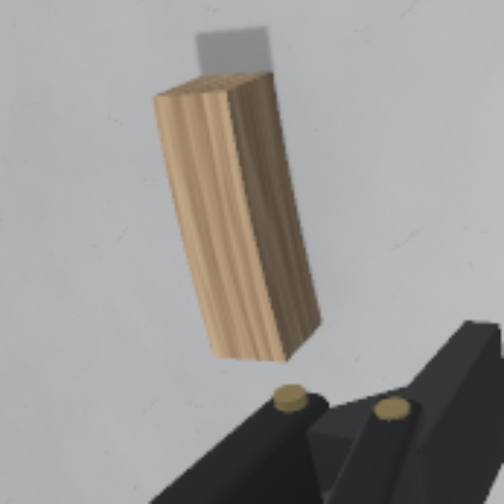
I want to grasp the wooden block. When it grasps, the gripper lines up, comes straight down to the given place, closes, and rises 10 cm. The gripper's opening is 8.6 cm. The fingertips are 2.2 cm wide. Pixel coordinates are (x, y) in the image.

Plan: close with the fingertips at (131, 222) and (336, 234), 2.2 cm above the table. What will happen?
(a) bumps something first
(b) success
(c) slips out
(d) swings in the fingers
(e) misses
b
